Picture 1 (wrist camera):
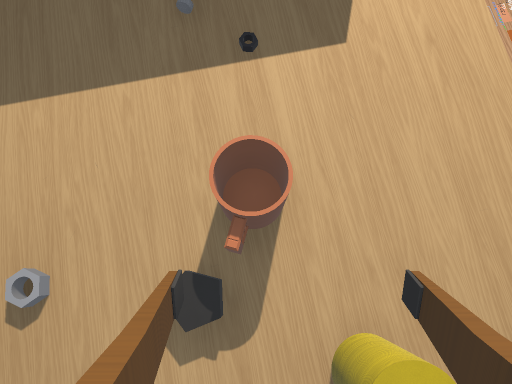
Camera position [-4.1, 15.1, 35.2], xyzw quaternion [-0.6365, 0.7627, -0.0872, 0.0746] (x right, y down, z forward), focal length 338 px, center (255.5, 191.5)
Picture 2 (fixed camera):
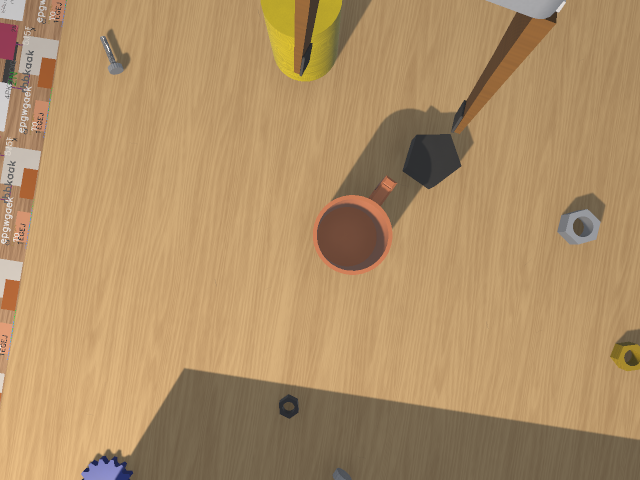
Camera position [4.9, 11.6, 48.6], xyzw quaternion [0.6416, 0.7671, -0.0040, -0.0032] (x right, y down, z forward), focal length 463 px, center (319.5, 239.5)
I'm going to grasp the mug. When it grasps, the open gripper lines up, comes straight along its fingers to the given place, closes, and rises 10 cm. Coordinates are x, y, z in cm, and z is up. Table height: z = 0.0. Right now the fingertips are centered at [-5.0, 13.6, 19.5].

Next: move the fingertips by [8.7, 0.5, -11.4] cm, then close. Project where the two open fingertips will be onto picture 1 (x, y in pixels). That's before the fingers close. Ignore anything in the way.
[193, 174] and [311, 174]

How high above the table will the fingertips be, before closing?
8.1 cm

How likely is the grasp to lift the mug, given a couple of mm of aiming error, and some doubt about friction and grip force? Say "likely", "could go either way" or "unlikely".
likely

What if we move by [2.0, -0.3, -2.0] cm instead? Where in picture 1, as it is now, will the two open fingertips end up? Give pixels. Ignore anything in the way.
[192, 242] and [382, 242]

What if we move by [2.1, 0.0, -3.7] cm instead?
[192, 244] and [365, 244]
